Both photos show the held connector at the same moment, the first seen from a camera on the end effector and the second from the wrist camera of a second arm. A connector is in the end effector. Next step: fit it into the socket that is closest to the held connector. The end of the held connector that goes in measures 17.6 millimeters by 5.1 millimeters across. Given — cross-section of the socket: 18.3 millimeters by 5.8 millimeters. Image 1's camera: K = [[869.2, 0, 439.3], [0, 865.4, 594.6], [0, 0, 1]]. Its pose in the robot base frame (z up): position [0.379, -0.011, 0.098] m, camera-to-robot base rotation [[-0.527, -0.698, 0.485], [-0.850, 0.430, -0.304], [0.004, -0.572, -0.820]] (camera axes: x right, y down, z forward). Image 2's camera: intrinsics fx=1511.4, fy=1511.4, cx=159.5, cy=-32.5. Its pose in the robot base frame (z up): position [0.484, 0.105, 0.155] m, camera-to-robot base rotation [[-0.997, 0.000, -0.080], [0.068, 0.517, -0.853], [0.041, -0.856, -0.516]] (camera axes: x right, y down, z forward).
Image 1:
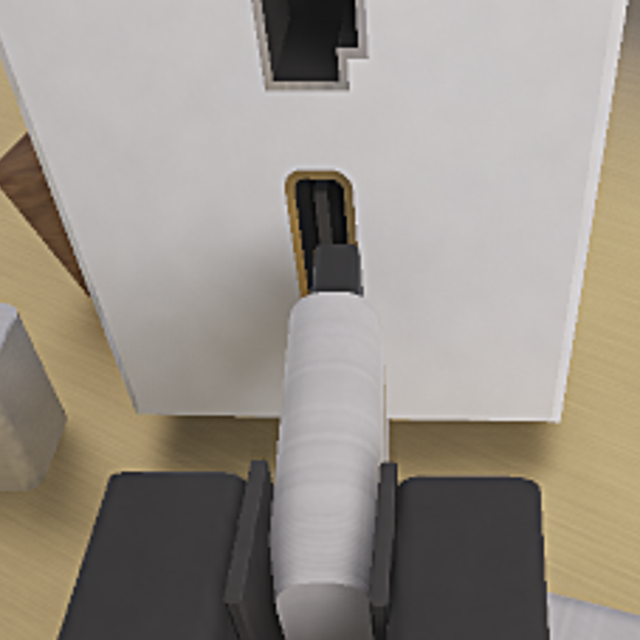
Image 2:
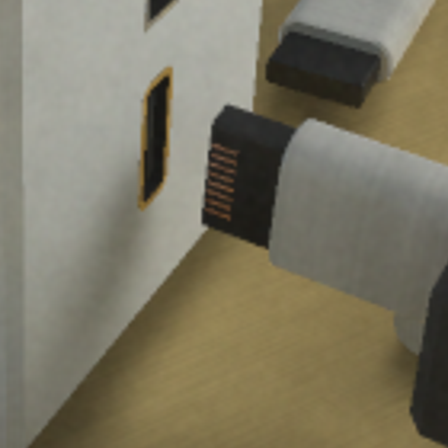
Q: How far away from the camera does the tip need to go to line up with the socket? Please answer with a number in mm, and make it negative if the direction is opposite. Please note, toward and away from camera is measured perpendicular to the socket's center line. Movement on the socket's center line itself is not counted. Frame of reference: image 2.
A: -4
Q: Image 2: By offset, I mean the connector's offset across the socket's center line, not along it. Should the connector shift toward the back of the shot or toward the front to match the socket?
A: Toward the front
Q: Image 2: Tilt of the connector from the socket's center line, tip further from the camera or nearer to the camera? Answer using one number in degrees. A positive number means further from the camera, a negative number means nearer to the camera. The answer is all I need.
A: -4
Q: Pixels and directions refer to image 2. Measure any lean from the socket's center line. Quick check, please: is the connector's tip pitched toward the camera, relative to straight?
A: Yes
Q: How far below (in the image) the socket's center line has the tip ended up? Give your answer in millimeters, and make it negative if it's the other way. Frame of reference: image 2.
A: 0
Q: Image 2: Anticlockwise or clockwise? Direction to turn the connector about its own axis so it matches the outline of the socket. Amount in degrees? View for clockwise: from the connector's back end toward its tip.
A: 0°
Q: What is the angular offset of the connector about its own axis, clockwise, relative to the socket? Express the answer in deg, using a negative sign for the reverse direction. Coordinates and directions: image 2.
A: 0
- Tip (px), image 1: x=343, y=306
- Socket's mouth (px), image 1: x=325, y=249
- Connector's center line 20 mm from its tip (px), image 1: x=338, y=426
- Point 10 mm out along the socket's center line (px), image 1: x=317, y=300
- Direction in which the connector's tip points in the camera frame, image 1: [-0.03, -0.84, 0.54]
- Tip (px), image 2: x=213, y=164
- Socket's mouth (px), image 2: x=155, y=139
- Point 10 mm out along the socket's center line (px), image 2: x=224, y=165
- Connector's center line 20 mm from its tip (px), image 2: x=358, y=217
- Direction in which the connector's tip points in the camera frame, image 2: [-0.90, -0.29, 0.34]
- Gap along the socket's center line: 7 mm
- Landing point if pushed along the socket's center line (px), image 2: x=164, y=146
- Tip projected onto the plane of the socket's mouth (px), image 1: x=348, y=270
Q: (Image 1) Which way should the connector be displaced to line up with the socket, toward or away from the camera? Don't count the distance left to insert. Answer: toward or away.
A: toward
